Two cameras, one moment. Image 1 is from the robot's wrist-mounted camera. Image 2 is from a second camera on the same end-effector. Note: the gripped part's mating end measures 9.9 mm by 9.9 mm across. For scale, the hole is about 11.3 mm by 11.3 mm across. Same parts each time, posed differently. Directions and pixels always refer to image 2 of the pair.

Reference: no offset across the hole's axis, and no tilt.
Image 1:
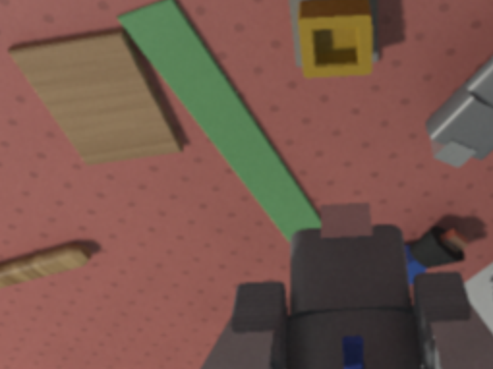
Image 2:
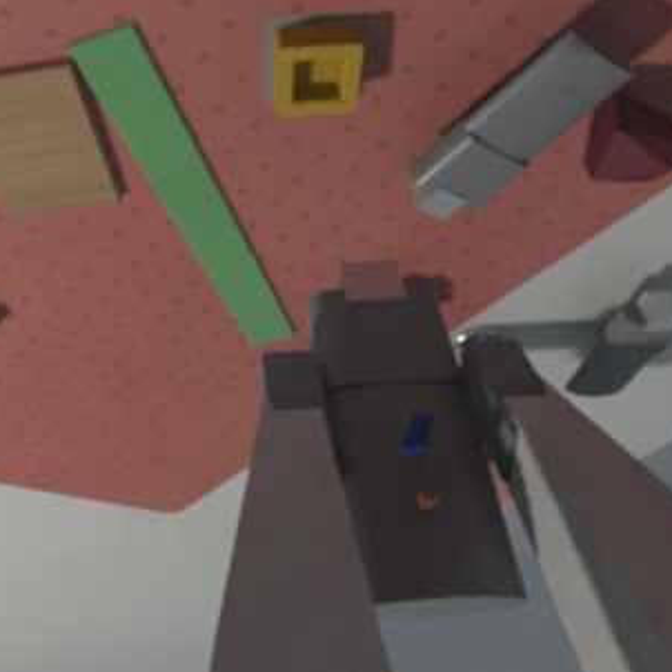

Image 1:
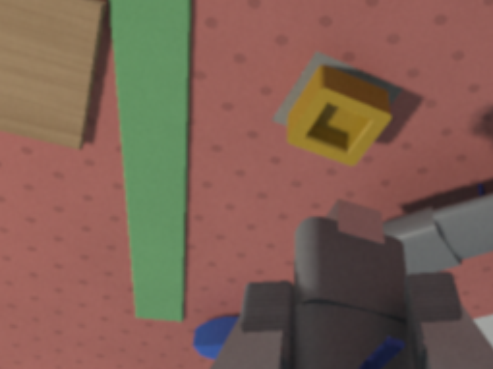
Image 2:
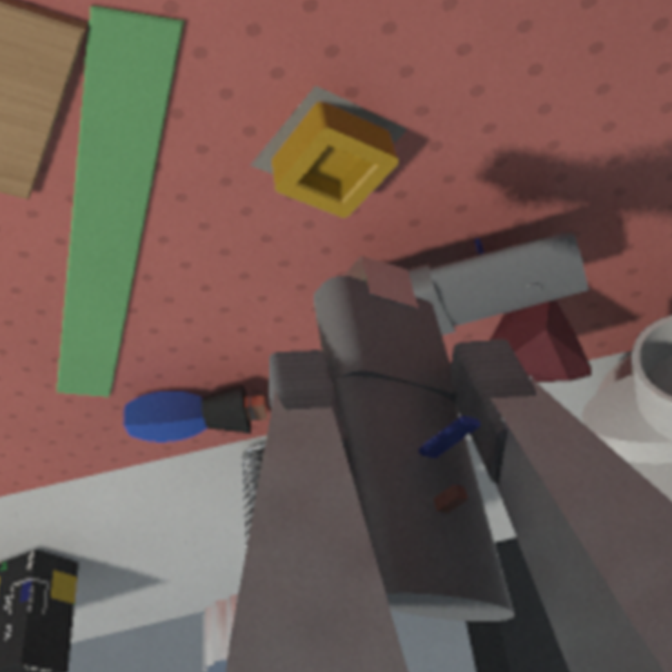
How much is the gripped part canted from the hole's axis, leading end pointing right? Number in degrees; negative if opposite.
0
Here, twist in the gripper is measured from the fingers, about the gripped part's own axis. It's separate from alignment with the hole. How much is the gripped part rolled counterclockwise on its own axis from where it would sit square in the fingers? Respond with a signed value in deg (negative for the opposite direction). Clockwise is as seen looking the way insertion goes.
-28

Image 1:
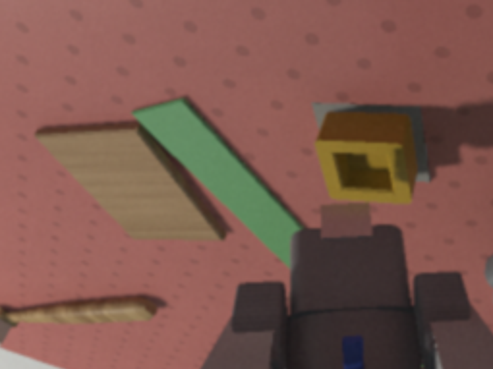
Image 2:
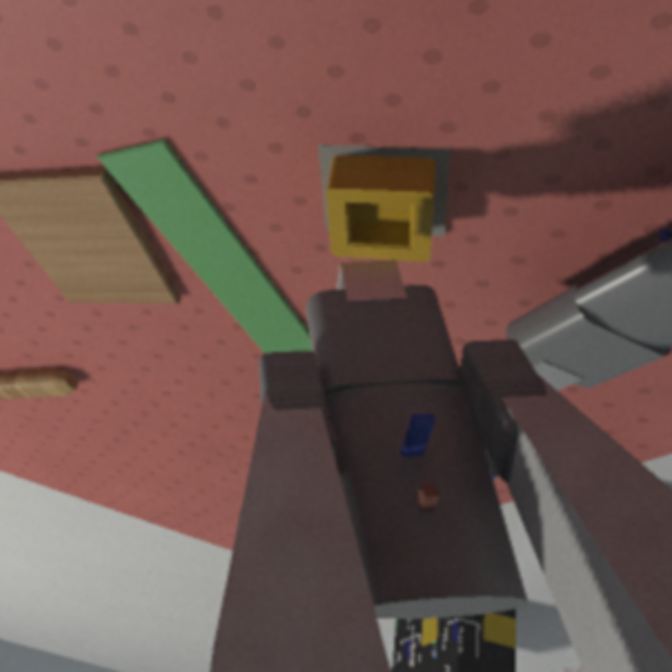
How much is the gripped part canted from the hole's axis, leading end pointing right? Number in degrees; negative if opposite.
-16
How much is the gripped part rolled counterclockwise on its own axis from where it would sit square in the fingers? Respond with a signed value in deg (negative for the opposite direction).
0
